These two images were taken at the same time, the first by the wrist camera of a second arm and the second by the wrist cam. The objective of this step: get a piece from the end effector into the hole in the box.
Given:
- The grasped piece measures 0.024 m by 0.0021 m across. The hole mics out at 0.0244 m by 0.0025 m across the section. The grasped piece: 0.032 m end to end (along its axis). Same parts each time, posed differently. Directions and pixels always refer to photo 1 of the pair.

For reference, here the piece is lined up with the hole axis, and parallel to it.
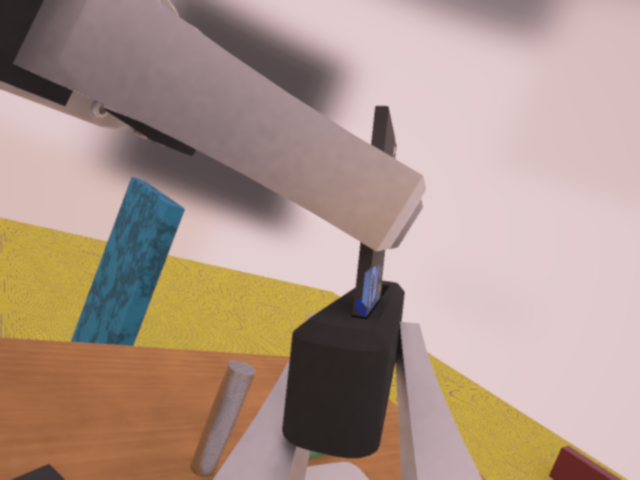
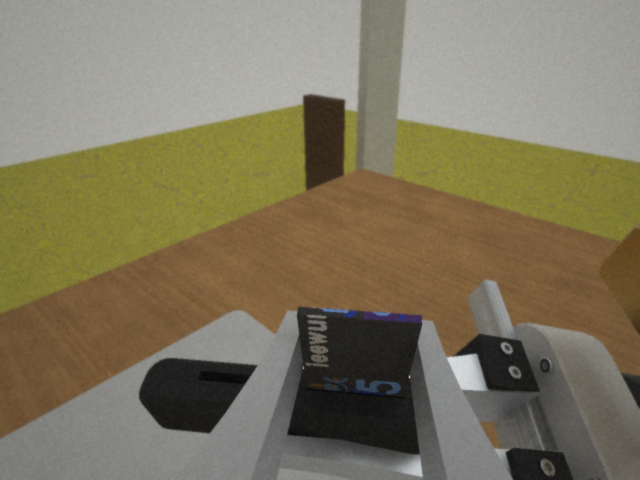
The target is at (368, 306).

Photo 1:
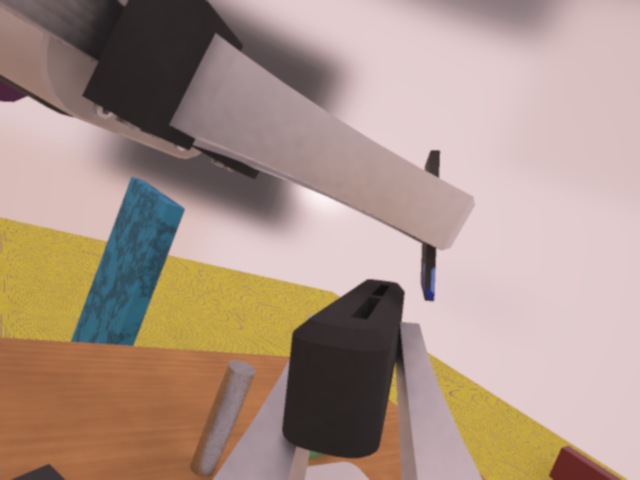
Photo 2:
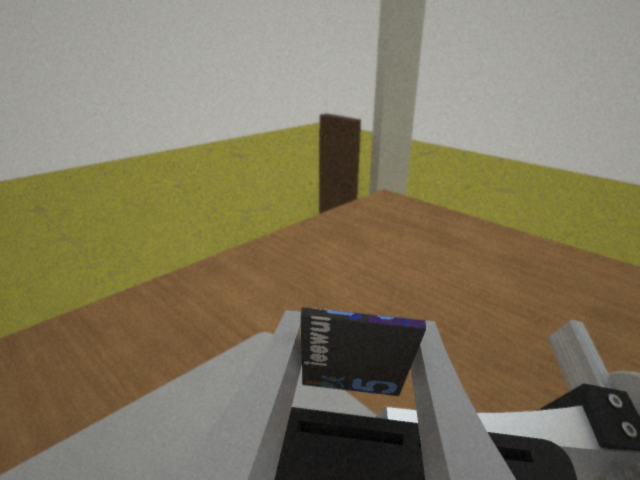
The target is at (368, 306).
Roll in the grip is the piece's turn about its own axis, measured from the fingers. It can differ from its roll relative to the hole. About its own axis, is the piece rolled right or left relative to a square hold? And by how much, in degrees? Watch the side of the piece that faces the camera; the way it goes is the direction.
0°
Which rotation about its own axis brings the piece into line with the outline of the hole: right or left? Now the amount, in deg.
2° left
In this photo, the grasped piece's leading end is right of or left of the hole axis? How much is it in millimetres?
11.4 mm right
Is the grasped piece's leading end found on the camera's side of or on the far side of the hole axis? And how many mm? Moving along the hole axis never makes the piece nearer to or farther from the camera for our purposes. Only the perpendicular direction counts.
28.5 mm to the far side
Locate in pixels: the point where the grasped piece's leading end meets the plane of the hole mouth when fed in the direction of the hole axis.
(426, 295)

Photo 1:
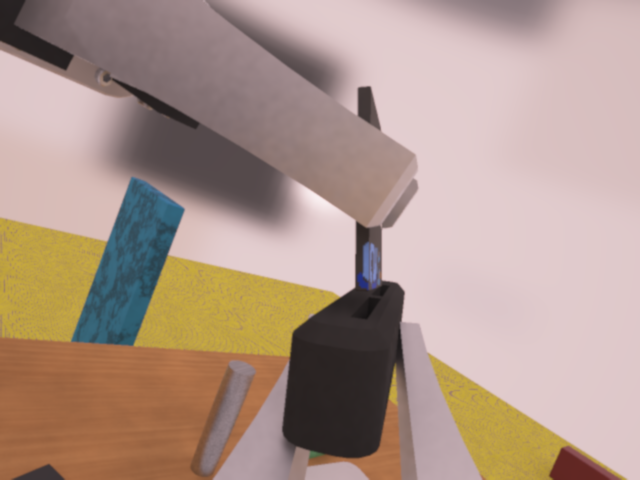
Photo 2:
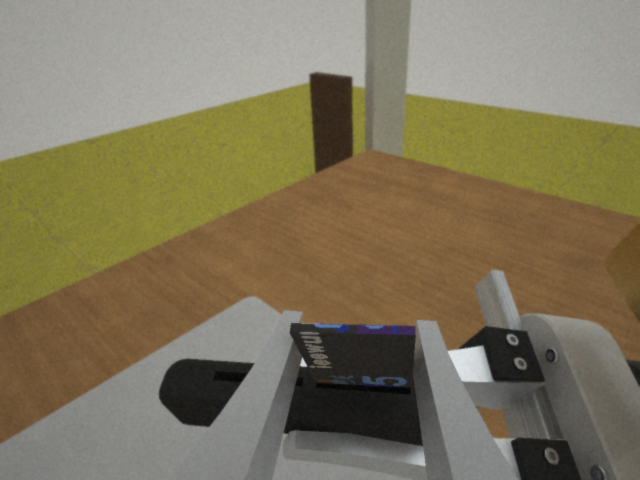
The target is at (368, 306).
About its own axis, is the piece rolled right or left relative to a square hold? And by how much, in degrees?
0°
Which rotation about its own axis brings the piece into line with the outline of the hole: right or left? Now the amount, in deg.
0°
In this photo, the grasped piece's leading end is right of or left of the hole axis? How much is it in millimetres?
0.0 mm
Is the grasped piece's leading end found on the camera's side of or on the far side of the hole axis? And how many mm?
0.0 mm
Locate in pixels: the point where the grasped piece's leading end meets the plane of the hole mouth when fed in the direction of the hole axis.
(368, 306)

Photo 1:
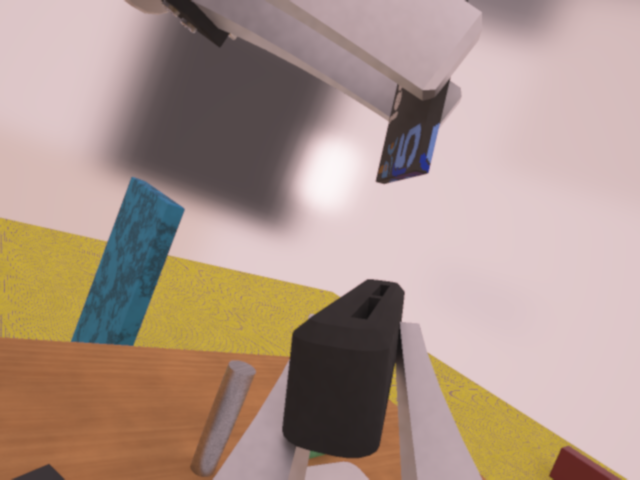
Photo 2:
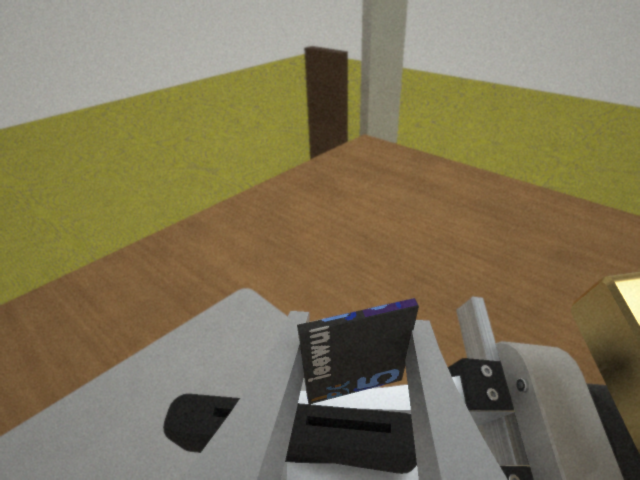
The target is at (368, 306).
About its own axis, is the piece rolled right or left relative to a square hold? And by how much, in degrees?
20° right
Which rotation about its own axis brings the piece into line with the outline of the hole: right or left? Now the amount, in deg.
20° left
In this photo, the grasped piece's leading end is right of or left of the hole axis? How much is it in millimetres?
2.6 mm right
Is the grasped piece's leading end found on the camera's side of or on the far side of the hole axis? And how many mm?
1.8 mm to the camera's side
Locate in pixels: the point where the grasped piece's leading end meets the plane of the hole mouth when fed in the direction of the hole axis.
(383, 310)

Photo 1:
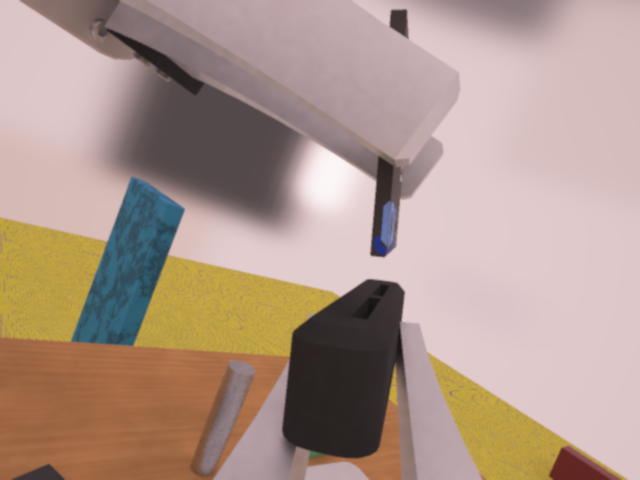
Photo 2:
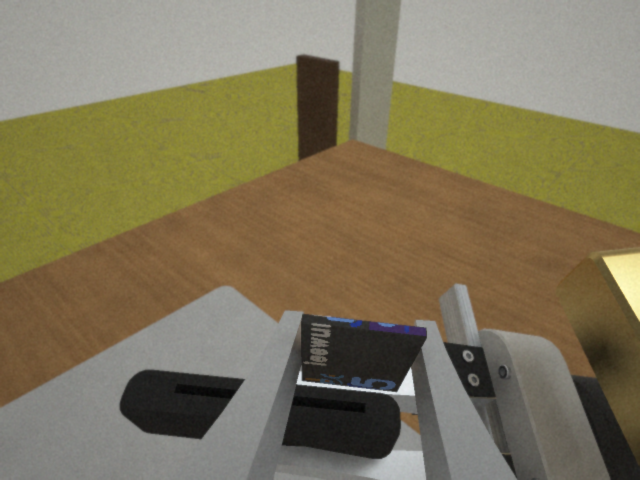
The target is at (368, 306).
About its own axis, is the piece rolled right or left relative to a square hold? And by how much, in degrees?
0°
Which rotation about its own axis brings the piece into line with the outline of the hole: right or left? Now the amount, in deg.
0°
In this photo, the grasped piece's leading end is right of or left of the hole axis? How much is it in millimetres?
1.8 mm right
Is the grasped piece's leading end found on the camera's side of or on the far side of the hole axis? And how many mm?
7.4 mm to the camera's side
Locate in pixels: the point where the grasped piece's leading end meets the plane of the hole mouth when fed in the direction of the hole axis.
(378, 315)

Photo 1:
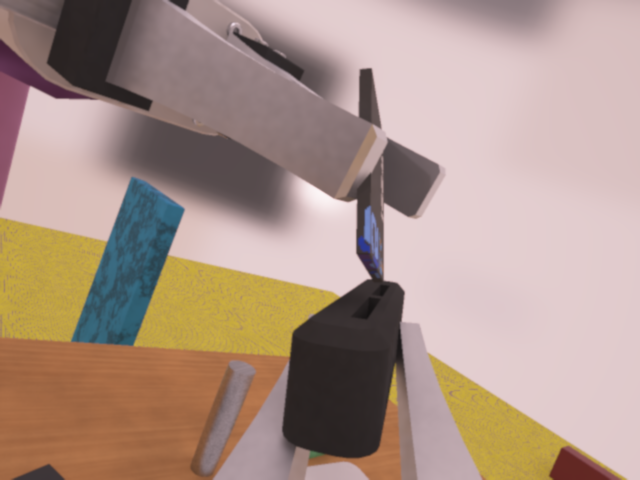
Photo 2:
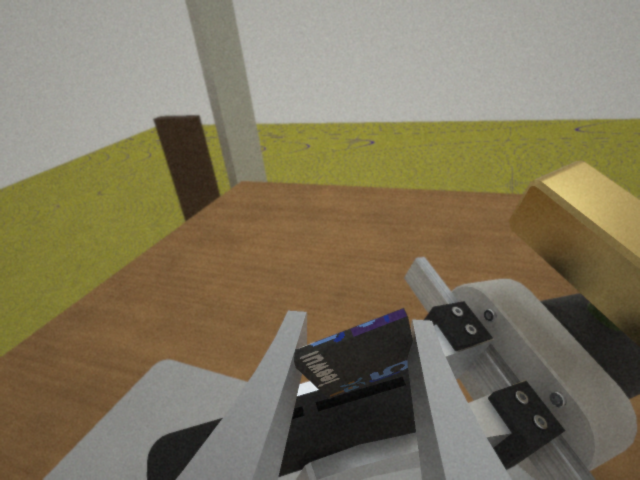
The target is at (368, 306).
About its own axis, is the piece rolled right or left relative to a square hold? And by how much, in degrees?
22° right
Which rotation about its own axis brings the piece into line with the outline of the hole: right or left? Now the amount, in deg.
1° right
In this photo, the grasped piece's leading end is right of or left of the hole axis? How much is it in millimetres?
0.0 mm
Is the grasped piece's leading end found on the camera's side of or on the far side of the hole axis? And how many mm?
2.6 mm to the camera's side
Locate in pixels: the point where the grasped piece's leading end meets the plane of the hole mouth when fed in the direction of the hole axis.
(367, 308)
